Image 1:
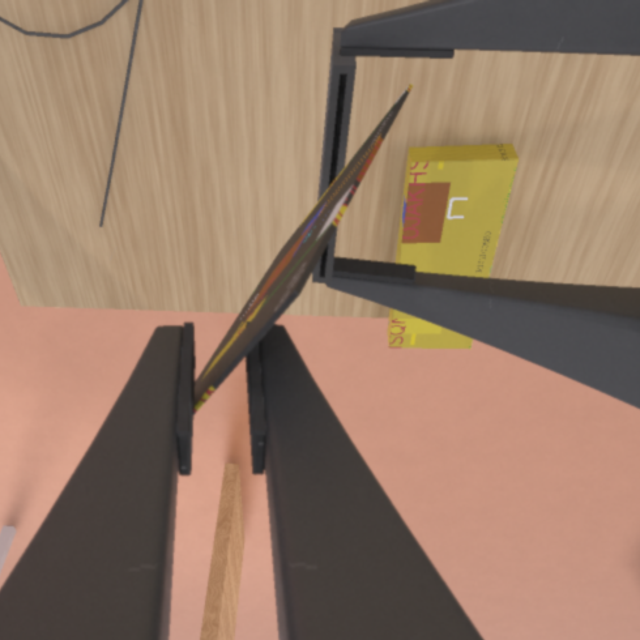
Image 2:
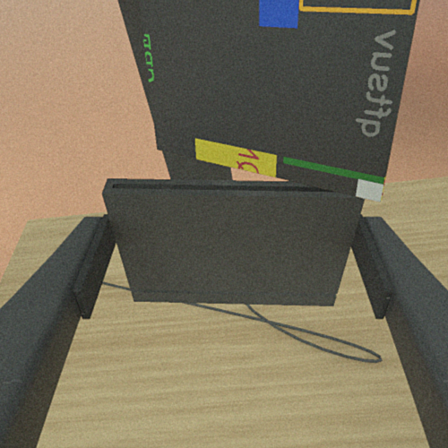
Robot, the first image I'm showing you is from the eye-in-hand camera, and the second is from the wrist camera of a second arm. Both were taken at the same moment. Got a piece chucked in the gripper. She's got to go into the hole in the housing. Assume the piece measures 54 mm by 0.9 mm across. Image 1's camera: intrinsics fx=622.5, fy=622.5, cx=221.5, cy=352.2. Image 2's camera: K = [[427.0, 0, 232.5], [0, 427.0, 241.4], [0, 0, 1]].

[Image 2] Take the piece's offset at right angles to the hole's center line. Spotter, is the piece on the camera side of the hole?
Yes
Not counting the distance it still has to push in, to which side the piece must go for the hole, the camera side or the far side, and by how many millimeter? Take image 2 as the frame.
To the far side, 1 mm.
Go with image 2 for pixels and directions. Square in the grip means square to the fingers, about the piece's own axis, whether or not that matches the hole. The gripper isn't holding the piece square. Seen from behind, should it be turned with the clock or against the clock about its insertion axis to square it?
It should be turned against the clock.
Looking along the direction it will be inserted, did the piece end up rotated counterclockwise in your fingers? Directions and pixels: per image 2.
No
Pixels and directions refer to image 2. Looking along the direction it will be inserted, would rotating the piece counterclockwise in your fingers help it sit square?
Yes
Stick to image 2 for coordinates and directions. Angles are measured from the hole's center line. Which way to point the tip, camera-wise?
Away from the camera.
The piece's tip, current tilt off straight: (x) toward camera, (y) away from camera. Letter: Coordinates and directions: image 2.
x
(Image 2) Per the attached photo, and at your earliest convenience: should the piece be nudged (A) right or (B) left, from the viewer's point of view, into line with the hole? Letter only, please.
B
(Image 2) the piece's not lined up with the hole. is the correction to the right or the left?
to the left
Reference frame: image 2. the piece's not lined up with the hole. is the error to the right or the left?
to the right
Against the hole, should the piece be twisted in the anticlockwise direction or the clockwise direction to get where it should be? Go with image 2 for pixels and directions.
anticlockwise
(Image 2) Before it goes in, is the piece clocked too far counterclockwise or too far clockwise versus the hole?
clockwise
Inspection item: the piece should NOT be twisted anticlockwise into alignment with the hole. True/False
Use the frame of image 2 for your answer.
False
